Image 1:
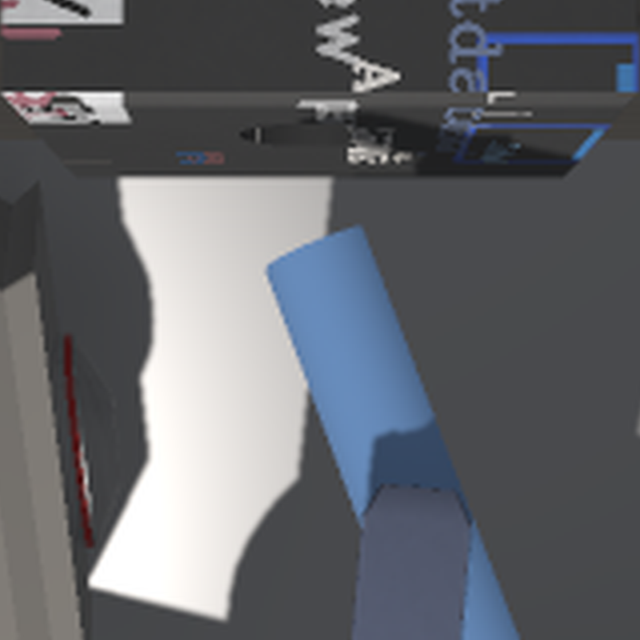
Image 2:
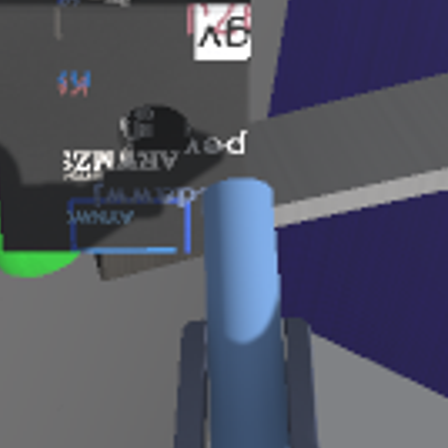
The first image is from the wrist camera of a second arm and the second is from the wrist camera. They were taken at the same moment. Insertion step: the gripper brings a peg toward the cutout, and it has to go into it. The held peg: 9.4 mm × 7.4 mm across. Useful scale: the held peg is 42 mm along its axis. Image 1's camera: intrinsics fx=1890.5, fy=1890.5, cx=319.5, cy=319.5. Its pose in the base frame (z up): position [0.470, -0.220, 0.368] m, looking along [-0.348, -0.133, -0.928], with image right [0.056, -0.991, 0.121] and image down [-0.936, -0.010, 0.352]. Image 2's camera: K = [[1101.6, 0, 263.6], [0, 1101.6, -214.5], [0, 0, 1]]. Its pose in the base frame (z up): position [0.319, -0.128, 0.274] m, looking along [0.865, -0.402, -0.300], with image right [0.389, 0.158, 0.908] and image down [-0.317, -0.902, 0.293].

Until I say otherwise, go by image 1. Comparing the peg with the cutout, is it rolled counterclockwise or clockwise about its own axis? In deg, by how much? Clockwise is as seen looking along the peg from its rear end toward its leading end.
counterclockwise, 2°

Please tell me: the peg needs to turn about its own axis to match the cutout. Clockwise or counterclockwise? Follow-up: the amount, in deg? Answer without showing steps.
clockwise, 2°

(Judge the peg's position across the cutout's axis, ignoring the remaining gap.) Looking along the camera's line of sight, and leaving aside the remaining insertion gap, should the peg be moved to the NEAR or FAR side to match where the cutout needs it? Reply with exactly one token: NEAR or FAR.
FAR

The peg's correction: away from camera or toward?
Away from the camera.

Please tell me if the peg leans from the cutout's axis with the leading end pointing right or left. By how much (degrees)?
left, 20°

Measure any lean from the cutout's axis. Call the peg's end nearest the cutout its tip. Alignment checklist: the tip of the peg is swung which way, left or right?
left

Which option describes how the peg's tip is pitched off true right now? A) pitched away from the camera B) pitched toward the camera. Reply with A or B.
A

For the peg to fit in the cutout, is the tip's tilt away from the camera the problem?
Yes

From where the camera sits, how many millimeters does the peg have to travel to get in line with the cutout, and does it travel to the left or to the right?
1 mm, to the left

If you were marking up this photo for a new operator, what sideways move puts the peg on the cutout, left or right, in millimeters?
Left, 1 mm
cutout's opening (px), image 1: (308, 135)
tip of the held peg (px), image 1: (326, 247)
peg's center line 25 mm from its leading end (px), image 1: (453, 581)
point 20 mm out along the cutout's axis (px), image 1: (308, 394)
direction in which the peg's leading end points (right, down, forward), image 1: [-0.35, -0.93, 0.12]
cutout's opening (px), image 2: (155, 134)
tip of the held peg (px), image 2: (237, 194)
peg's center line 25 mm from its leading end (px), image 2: (248, 398)
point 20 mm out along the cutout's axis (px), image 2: (145, 246)
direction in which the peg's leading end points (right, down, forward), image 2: [-0.07, -0.70, 0.71]
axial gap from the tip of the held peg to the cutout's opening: 1.0 cm
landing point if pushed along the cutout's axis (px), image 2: (236, 142)
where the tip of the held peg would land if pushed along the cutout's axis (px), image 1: (326, 107)
